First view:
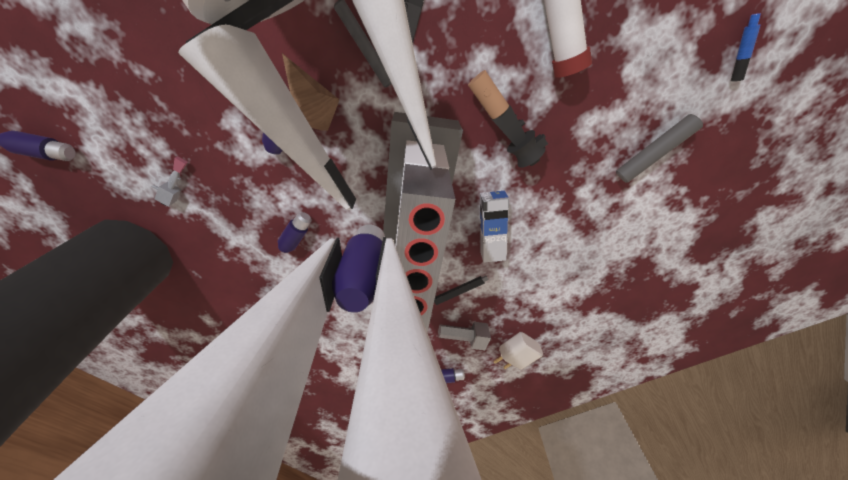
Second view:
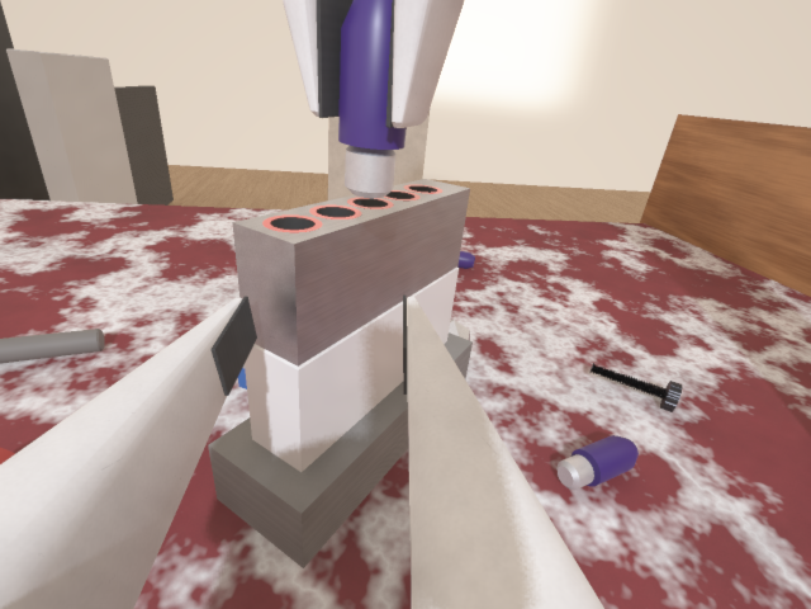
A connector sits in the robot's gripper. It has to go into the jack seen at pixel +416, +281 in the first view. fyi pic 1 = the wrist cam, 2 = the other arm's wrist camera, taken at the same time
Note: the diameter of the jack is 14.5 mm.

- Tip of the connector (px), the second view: (368, 193)
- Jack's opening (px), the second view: (370, 202)
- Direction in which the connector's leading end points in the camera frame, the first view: [0.01, -0.54, 0.84]
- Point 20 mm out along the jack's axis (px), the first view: (416, 305)
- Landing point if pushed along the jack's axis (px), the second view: (366, 241)
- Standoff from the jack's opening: 15 mm

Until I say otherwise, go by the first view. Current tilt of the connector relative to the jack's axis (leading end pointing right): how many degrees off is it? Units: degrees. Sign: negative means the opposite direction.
1

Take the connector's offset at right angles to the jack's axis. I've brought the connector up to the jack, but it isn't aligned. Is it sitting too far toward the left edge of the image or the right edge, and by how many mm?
The left edge, 27 mm
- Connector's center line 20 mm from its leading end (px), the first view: (364, 258)
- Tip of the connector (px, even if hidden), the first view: (371, 234)
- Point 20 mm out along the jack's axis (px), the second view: (373, 151)

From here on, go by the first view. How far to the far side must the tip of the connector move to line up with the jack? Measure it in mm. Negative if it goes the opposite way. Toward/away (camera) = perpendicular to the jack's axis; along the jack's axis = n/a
39

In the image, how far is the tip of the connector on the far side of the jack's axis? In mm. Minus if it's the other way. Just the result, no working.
-39
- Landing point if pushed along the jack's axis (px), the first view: (374, 220)
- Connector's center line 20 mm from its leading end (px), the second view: (373, 120)

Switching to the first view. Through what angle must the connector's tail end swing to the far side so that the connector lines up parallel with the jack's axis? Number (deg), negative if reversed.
1

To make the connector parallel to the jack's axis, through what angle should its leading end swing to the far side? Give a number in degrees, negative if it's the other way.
-1

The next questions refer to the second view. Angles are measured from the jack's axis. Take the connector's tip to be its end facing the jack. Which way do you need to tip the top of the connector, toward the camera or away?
away

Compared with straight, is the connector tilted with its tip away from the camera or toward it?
It's tilted with its tip away from the camera.
